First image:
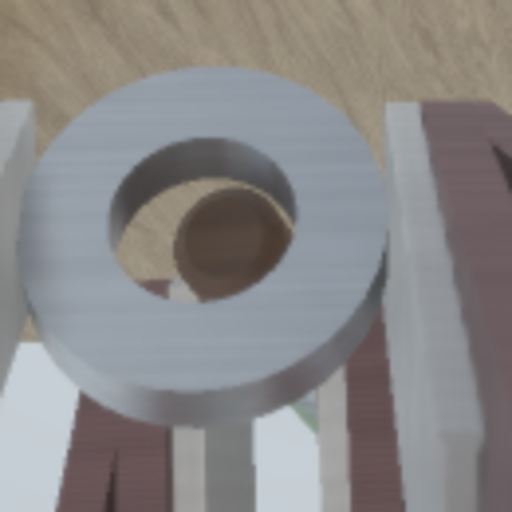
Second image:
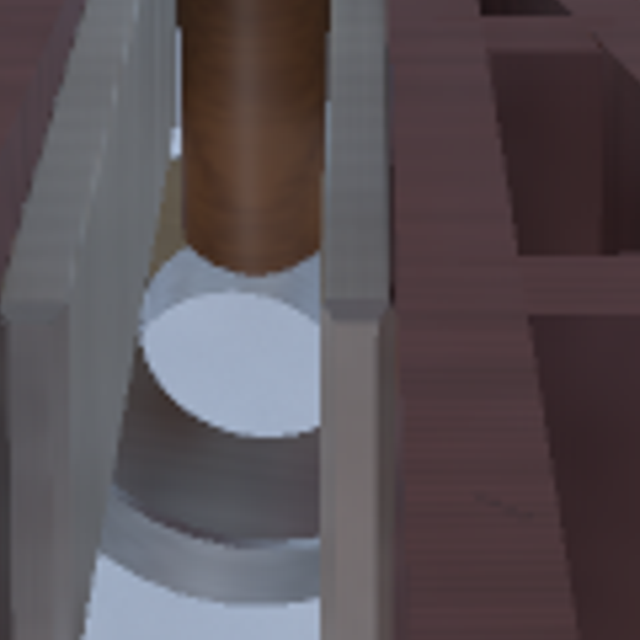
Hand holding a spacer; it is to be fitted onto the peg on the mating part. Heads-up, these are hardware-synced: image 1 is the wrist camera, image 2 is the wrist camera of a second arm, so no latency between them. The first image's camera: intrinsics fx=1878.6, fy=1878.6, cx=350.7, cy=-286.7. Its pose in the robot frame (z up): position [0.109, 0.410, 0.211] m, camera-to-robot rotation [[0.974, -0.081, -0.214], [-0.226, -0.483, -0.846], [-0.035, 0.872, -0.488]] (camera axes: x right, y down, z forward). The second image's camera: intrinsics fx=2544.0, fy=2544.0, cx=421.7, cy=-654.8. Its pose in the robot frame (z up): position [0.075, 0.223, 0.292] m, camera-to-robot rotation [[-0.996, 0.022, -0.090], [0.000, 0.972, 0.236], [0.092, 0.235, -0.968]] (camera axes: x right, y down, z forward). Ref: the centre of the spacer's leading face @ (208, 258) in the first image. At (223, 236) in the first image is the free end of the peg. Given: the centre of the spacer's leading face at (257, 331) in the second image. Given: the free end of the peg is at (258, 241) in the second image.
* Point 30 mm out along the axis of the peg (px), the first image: (61, 38)
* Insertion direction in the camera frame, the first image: [0.22, 0.56, 0.80]
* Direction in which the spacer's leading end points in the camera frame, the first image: [0.02, 0.74, 0.67]
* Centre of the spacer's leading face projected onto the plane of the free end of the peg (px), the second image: (256, 275)
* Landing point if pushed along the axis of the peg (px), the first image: (222, 275)

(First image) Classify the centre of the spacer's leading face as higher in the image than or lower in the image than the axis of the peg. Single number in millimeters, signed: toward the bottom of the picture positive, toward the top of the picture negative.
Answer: +2

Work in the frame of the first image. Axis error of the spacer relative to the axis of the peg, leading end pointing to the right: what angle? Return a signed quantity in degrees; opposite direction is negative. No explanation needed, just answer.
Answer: -11

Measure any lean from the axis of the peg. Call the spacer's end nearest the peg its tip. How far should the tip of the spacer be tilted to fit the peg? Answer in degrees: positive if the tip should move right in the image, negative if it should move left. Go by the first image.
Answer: +11°

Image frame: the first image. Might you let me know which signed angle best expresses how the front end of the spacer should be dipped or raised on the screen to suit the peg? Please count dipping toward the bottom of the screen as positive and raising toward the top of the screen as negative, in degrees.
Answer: -13°

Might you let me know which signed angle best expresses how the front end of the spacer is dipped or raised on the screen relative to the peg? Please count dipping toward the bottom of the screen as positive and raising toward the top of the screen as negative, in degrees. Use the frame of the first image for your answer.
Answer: +13°

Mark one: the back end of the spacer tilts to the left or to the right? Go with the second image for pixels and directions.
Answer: left

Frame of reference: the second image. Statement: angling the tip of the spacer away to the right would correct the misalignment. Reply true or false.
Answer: false
